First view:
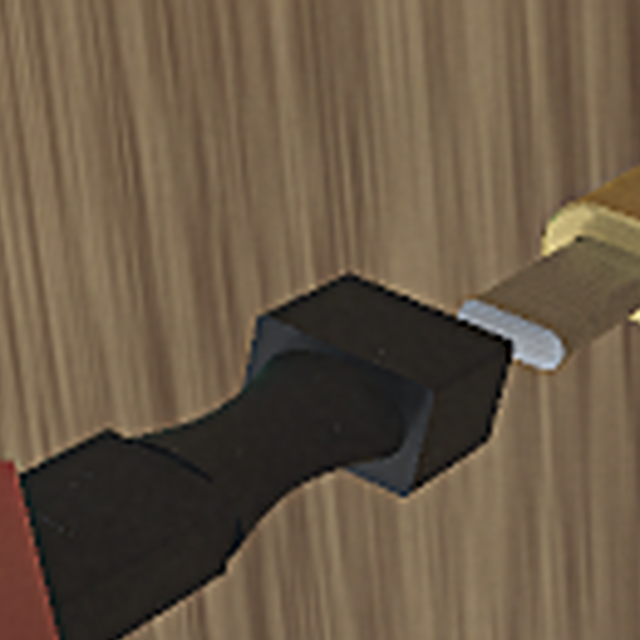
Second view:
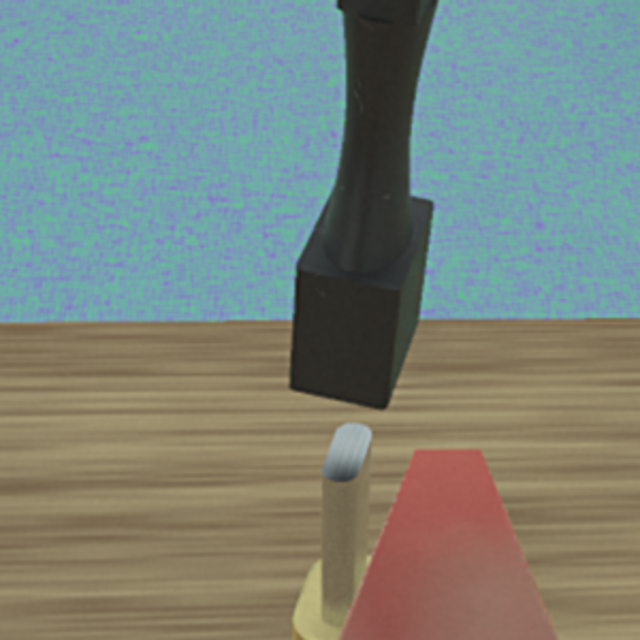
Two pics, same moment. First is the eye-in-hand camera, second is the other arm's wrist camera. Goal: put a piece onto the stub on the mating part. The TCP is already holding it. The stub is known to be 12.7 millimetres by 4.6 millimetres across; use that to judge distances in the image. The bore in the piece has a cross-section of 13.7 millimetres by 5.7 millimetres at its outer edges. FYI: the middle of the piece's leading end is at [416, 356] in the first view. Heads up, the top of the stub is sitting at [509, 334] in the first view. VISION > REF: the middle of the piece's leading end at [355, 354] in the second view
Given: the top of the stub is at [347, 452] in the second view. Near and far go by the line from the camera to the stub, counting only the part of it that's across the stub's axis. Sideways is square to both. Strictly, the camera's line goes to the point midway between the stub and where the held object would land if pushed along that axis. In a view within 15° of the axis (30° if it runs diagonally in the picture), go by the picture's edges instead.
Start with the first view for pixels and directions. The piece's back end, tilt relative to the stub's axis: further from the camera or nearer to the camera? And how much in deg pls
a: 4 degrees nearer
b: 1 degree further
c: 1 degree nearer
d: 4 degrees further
a
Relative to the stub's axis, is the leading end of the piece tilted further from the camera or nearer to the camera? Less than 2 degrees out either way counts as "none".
further
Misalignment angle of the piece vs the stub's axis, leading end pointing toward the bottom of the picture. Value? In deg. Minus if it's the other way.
1
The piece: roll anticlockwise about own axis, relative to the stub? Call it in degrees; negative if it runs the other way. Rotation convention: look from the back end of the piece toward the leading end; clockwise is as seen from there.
-1
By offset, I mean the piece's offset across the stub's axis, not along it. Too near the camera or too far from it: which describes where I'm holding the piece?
Too far from it.
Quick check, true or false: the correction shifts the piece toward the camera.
True
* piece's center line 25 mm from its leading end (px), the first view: [288, 429]
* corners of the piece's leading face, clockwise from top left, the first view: [345, 269], [517, 340], [489, 445], [323, 370]
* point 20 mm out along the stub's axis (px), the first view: [409, 397]
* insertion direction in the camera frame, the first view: [0.68, -0.33, 0.65]
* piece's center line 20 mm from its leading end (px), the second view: [369, 210]
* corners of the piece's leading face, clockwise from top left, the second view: [327, 299], [420, 319], [386, 413], [286, 391]
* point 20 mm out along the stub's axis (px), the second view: [350, 315]
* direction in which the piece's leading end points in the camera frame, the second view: [-0.12, 0.68, 0.72]
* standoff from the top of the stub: 12 mm
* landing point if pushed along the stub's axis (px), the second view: [353, 432]
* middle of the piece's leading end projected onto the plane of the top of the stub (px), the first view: [475, 320]
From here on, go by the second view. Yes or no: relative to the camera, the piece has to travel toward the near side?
Yes
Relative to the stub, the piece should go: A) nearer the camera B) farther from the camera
A
